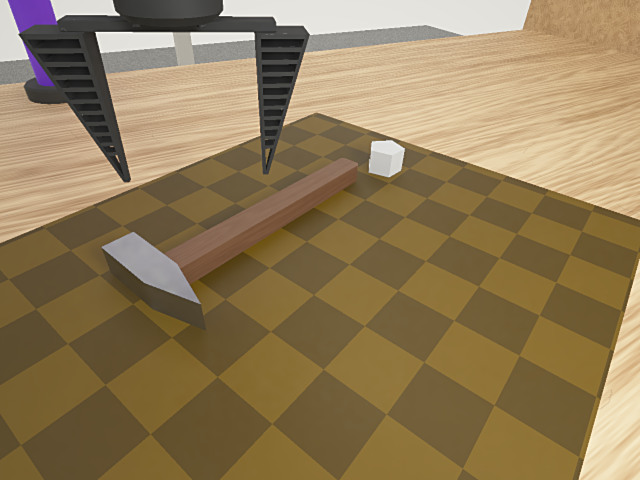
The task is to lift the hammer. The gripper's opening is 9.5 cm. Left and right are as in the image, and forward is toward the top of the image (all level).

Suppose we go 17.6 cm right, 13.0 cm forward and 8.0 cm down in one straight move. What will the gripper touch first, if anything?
The hammer
